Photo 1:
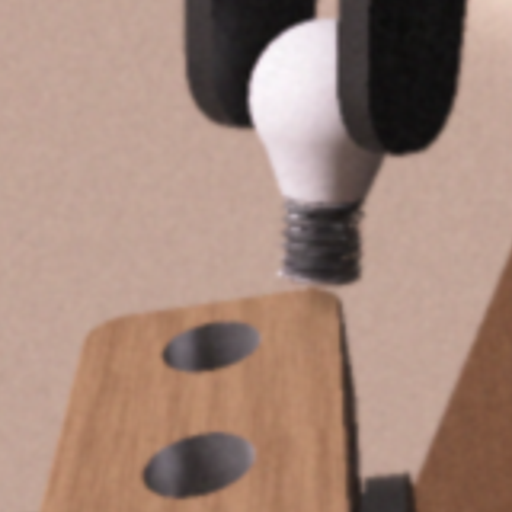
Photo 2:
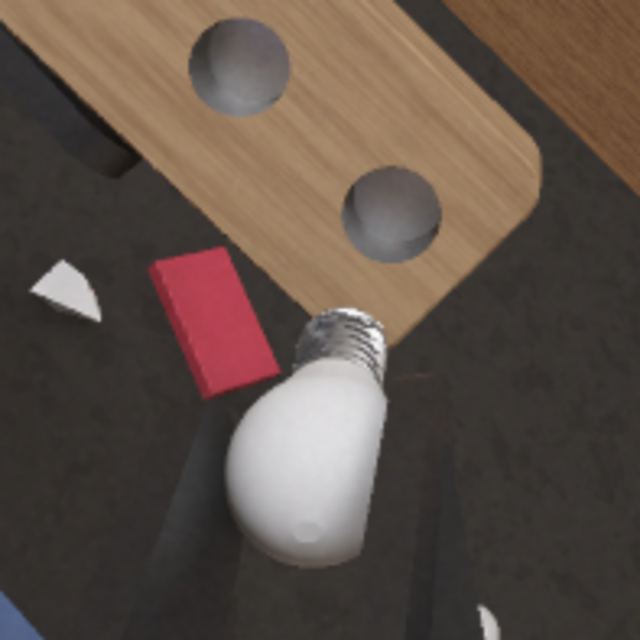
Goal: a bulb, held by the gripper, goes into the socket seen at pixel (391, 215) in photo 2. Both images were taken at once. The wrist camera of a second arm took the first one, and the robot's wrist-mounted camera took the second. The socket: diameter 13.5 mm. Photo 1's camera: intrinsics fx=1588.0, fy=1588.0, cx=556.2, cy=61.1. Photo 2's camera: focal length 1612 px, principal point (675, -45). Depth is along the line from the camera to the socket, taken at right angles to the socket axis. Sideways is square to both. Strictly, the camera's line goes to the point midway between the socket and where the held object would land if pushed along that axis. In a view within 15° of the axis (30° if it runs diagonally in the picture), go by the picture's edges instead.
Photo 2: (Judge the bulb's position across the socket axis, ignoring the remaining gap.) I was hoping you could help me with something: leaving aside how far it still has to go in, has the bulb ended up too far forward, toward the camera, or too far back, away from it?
back

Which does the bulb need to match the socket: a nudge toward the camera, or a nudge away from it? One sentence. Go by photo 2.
It needs a nudge toward the camera.

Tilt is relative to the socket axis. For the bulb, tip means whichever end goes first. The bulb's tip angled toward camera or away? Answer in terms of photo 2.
toward

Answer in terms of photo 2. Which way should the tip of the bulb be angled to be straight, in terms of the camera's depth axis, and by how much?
Away from the camera, 15°

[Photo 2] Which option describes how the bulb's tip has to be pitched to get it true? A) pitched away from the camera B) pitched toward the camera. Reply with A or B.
A

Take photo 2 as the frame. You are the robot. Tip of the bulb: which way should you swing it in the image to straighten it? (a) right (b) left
a

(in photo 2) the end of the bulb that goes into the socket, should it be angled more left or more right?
right

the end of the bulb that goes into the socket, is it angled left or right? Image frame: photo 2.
left
